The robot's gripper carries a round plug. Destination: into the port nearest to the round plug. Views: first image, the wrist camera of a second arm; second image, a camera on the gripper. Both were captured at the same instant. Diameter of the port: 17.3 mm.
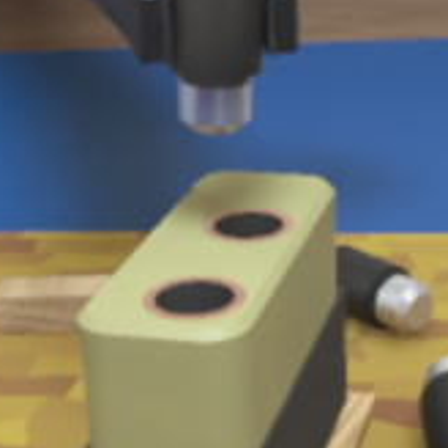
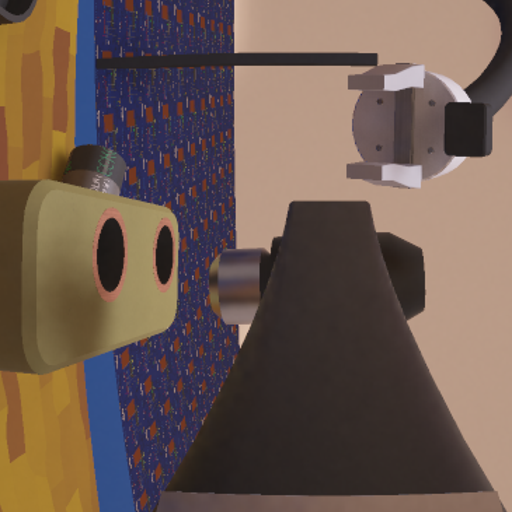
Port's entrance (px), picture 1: (248, 225)
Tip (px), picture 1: (214, 125)
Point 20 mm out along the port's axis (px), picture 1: (244, 145)
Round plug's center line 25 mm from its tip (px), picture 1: (216, 20)
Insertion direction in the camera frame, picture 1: [0.02, 0.93, 0.36]
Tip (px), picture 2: (215, 287)
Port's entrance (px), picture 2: (111, 254)
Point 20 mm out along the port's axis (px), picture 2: (193, 257)
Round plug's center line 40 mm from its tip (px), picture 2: (394, 280)
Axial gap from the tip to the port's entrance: 24.8 mm
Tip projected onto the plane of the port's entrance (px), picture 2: (112, 283)
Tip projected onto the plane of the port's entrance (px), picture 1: (220, 225)

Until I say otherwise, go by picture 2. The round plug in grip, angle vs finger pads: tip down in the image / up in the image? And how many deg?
Down, 3°

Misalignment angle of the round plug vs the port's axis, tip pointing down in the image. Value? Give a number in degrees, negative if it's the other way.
4

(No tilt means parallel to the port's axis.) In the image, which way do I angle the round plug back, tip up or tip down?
Tip up

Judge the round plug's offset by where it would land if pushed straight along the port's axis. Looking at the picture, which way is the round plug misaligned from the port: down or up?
Down

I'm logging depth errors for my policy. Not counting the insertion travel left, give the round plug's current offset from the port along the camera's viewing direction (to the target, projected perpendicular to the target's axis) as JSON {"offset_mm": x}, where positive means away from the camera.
{"offset_mm": 1.3}

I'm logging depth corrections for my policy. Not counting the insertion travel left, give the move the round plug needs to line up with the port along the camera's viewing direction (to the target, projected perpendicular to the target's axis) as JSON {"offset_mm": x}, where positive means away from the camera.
{"offset_mm": -1.3}
